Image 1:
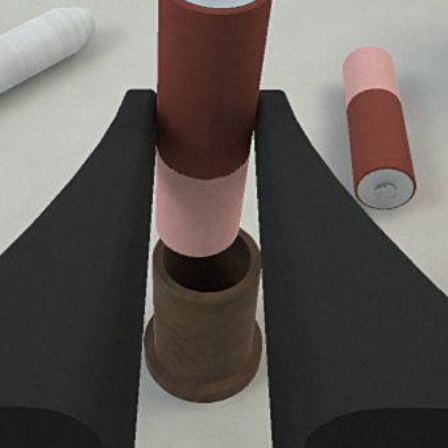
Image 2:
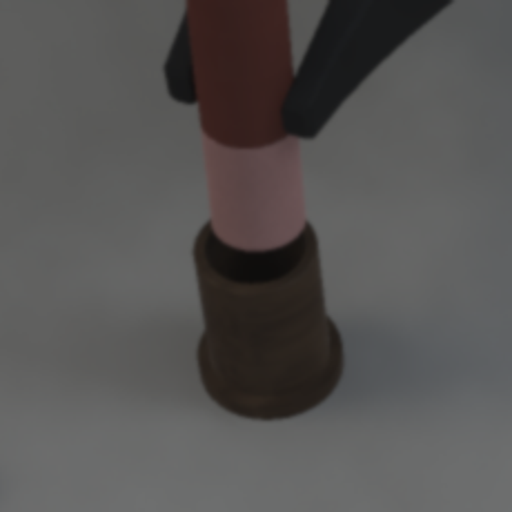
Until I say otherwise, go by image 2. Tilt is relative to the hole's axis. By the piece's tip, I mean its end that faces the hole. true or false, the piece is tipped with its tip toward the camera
true
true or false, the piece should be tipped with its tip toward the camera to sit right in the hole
false
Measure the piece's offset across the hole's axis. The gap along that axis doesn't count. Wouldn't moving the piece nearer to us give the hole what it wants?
No
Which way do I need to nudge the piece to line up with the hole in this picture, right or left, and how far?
Left, 1.1 mm
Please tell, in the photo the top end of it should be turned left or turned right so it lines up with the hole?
left
